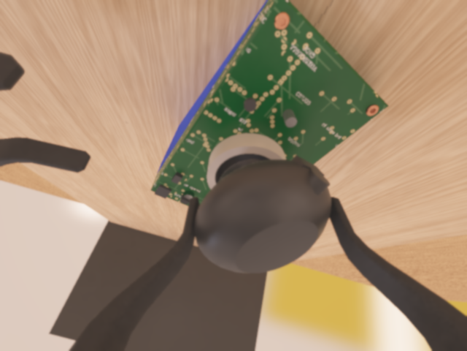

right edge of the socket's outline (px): (279, 178)
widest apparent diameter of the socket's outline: 62 px
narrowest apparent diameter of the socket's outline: 45 px
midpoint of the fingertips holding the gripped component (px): (262, 201)
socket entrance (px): (247, 179)
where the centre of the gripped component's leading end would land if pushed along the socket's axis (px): (246, 177)
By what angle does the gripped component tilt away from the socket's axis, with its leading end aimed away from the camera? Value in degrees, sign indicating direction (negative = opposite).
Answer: 1.6
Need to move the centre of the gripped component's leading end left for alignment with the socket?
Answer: no
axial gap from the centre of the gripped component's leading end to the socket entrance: 5 mm
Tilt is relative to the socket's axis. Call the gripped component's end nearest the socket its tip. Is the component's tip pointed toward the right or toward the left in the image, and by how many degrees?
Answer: Toward the left, 16.3°
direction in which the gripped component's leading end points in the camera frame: [-0.27, -0.62, 0.74]
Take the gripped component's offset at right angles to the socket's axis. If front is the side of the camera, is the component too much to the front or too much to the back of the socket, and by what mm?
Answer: Too much to the front, 2 mm.
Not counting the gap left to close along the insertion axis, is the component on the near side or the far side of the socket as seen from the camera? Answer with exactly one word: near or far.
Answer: near
